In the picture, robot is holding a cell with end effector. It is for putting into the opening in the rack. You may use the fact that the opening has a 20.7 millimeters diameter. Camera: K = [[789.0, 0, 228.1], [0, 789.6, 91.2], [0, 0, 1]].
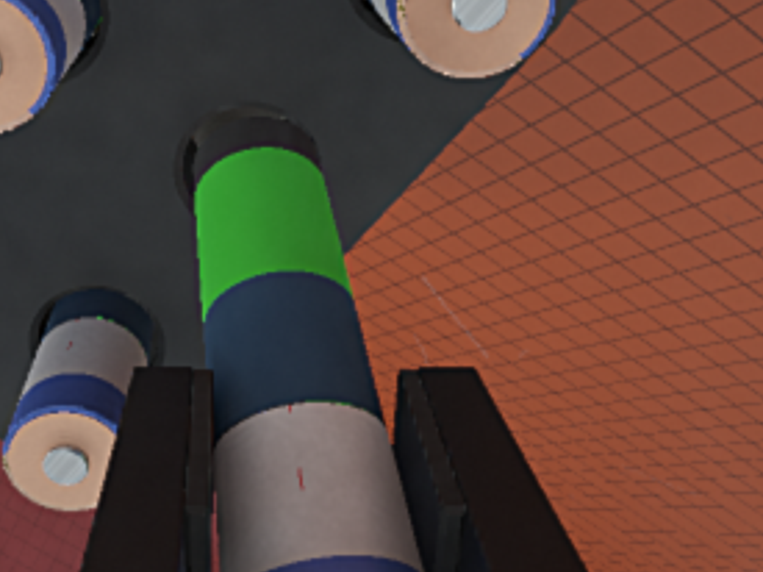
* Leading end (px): (255, 163)
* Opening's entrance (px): (247, 171)
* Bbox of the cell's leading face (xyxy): [193, 114, 316, 207]
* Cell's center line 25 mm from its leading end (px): (277, 301)
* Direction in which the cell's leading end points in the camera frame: [-0.08, -0.60, 0.79]
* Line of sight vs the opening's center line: 24°
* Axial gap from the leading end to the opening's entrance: 0.0079 m
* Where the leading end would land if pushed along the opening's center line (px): (253, 143)
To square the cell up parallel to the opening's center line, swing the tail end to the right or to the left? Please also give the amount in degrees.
Left, 3°
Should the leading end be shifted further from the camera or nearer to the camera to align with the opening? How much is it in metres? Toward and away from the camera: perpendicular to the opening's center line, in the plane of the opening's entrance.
Further, 0.0047 m
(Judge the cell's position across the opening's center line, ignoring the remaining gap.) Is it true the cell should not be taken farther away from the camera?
No
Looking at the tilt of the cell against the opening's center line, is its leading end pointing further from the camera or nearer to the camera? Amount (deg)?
Nearer, 19°
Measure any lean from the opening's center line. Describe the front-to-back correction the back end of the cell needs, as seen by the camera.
Leaning toward the camera
